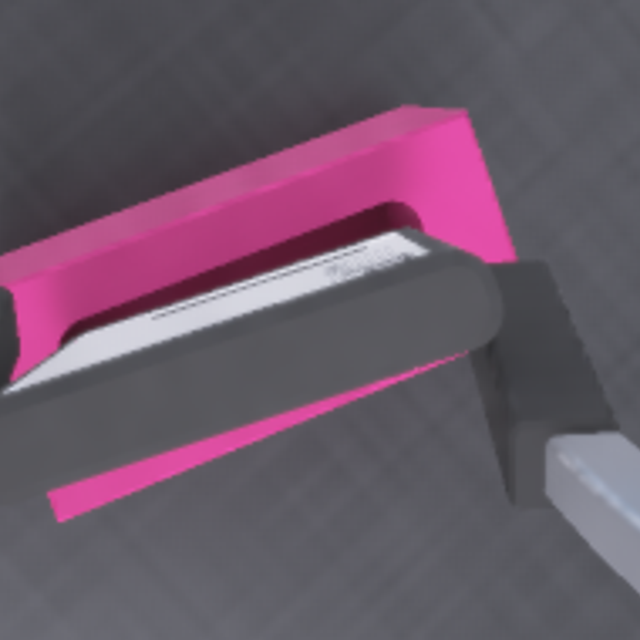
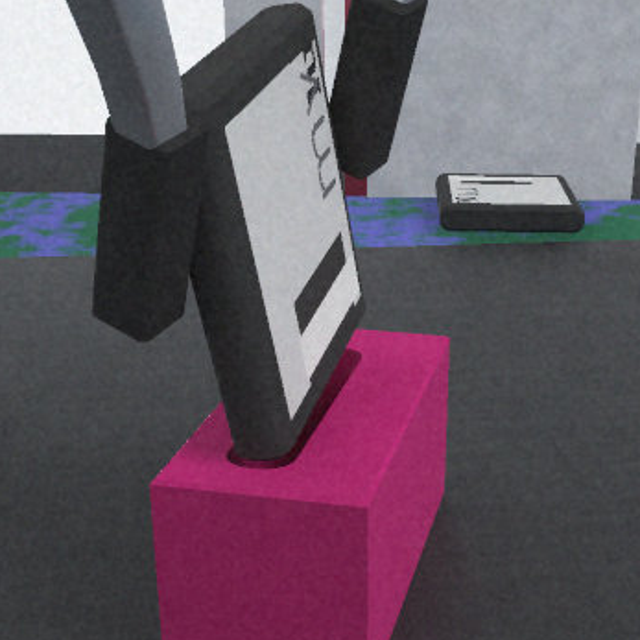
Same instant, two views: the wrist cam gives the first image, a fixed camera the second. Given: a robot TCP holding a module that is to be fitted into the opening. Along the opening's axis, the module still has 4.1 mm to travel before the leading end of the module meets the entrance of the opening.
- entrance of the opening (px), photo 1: [247, 296]
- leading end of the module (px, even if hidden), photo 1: [251, 313]
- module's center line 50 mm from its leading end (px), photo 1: [232, 371]
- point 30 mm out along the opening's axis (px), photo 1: [287, 342]
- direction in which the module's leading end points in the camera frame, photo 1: [0.00, 0.09, 1.00]
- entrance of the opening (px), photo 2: [300, 400]
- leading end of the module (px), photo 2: [307, 380]
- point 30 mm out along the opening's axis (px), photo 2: [297, 223]
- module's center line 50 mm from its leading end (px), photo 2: [242, 75]
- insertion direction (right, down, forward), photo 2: [-0.02, 0.91, 0.42]
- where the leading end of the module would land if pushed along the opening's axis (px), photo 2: [307, 403]
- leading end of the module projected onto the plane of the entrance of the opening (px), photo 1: [247, 307]
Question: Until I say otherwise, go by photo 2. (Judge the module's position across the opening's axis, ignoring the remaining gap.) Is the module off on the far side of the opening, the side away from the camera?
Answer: No
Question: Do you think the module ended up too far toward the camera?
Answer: Yes
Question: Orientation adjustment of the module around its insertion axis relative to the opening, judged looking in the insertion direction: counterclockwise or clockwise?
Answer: counterclockwise
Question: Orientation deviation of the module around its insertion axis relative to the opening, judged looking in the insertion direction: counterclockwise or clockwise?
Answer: clockwise
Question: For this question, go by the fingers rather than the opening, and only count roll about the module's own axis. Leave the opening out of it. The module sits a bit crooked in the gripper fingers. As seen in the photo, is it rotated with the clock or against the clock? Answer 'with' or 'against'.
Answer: against
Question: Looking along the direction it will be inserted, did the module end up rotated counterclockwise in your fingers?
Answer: Yes
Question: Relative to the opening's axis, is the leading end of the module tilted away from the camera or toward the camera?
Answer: away
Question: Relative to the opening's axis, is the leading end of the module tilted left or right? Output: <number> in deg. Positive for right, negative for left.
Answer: 10
